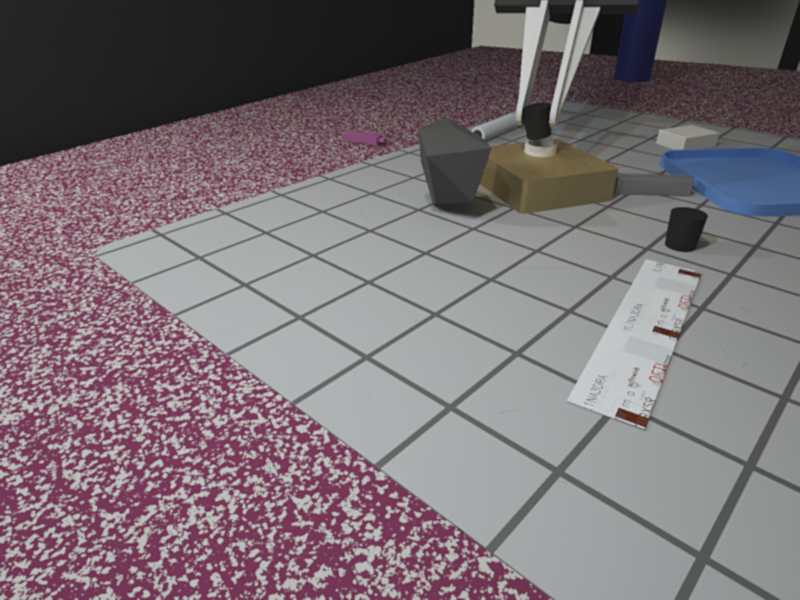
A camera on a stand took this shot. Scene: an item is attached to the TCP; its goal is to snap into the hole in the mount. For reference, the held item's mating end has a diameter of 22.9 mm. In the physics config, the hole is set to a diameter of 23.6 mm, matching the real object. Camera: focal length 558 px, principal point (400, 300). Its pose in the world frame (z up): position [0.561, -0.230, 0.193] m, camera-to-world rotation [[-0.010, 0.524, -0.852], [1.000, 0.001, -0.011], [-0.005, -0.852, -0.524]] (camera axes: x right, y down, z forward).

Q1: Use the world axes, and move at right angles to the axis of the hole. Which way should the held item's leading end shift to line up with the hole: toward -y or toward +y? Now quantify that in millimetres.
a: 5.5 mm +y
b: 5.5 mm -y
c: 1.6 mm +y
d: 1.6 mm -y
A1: a

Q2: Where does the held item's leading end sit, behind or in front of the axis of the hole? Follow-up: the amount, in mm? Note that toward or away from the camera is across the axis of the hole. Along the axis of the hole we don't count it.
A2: Can't tell exactly from this view: somewhere between 15.0 mm in front and 1.0 mm in front. A closer look or another angle would help.

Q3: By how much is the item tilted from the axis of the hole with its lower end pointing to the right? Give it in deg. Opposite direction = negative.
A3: 11

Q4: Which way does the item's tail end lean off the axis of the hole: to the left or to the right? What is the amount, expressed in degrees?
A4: left, 11°

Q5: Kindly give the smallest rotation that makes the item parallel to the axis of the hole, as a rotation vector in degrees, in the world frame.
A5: [-12, 1, 0]

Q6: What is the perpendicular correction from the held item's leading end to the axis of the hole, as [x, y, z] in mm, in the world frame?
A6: [-11.4, 5.5, 0.0]

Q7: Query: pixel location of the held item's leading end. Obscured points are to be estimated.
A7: (539, 136)

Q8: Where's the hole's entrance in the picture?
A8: (541, 142)

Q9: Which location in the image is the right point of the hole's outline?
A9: (554, 143)

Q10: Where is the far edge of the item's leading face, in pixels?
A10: (539, 132)

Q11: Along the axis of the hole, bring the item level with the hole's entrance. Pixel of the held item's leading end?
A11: (537, 146)
